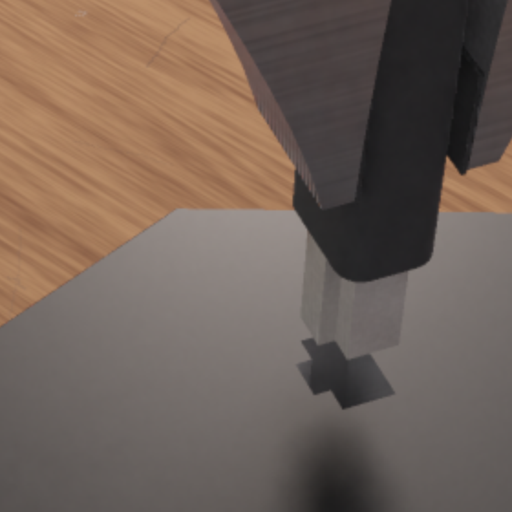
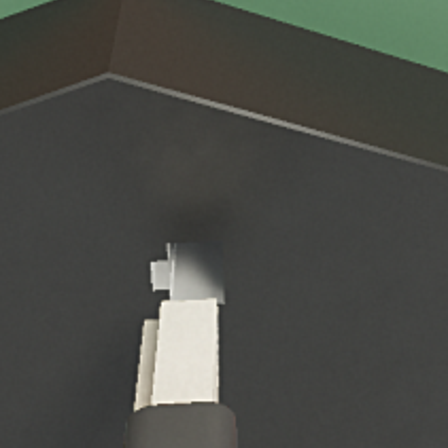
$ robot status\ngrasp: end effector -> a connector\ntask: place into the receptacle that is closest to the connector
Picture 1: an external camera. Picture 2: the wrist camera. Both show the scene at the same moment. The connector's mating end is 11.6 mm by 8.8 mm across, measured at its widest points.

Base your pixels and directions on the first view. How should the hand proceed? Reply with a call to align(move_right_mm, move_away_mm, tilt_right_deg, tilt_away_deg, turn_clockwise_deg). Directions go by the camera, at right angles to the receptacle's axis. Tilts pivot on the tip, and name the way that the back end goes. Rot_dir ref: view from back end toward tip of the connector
align(0.1, 0.1, 0, 0, 0)
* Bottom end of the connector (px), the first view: (351, 320)
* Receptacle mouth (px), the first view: (347, 367)
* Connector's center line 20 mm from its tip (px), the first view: (364, 198)
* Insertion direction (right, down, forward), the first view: [0.06, 0.71, 0.70]
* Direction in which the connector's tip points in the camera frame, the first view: [0.06, 0.71, 0.70]
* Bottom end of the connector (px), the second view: (191, 329)
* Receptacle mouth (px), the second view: (196, 274)
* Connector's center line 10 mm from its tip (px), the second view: (186, 404)
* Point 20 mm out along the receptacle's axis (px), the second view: (186, 416)
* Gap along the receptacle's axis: 8.5 mm
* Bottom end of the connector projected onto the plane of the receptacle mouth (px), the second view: (194, 274)
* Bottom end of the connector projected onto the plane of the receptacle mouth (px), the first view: (346, 367)
